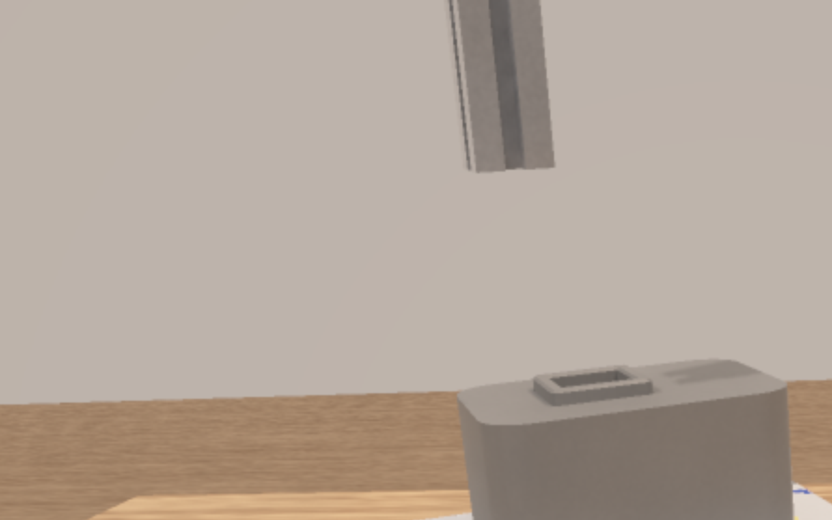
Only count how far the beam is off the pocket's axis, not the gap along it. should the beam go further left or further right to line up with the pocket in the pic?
further right
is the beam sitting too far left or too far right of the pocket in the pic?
too far left
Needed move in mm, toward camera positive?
-9.5 mm
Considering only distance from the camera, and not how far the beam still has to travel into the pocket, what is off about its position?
It is too close to the camera
